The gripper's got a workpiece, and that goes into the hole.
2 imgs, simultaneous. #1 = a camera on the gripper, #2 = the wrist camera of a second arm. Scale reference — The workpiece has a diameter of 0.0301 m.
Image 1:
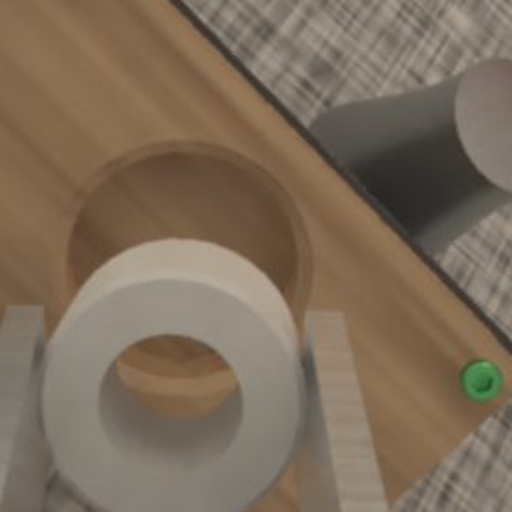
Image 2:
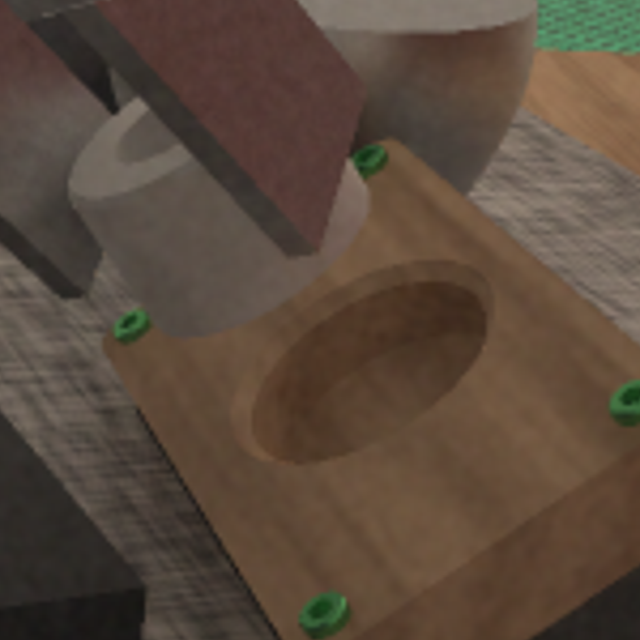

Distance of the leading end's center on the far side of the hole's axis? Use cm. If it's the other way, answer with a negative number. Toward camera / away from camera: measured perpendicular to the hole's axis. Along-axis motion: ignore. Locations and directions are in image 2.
-0.4

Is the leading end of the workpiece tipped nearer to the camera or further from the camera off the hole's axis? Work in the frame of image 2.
nearer
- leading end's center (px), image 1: [179, 356]
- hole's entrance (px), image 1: [181, 270]
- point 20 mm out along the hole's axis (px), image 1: [181, 309]
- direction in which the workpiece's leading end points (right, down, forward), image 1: [0.04, -0.14, 0.99]
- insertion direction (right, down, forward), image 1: [-0.01, -0.19, 0.98]
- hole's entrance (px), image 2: [359, 359]
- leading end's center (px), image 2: [259, 255]
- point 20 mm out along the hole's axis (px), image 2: [286, 239]
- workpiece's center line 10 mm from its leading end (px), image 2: [216, 188]
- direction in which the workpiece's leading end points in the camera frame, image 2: [0.51, 0.68, 0.52]
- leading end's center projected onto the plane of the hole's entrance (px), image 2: [342, 388]
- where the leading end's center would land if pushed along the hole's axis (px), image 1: [179, 307]
